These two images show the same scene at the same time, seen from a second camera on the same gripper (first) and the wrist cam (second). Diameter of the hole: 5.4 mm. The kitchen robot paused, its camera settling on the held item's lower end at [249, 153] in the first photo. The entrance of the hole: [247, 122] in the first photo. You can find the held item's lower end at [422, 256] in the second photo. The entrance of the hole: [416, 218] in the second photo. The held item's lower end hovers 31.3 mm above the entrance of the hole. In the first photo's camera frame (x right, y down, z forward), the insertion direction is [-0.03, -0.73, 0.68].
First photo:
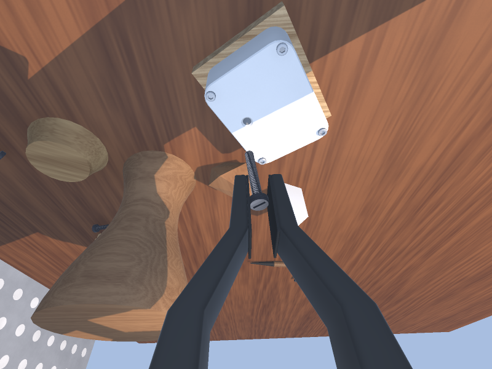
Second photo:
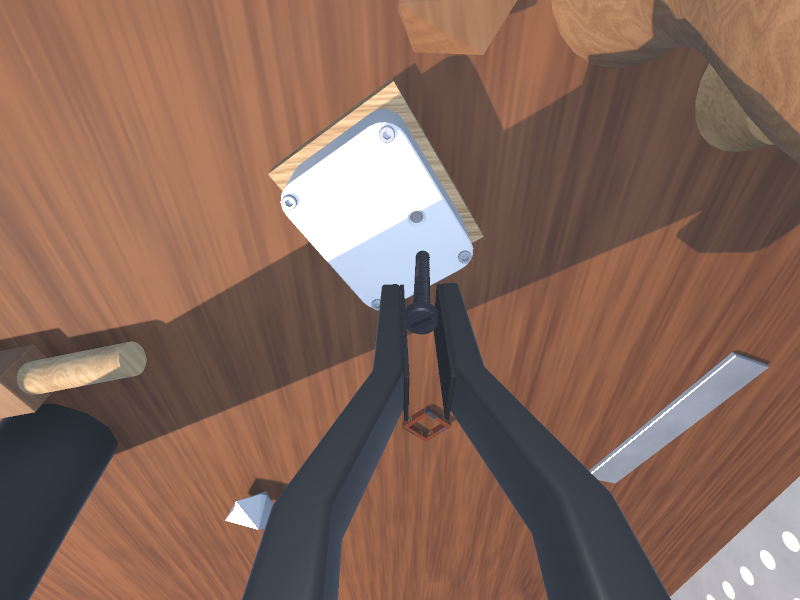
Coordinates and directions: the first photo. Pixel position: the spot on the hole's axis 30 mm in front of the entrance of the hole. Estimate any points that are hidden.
[248, 152]
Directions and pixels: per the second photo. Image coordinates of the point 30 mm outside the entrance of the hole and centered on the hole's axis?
[422, 254]
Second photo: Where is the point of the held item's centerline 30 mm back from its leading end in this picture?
[421, 308]
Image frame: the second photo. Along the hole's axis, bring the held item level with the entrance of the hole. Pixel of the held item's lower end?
[416, 218]
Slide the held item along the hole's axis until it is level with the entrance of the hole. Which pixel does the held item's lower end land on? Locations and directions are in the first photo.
[247, 122]
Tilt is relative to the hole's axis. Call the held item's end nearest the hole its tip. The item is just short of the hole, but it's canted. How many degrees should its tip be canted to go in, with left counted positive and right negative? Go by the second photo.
+5.1°
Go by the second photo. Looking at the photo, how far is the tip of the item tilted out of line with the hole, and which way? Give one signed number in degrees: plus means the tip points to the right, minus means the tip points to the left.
5.1°
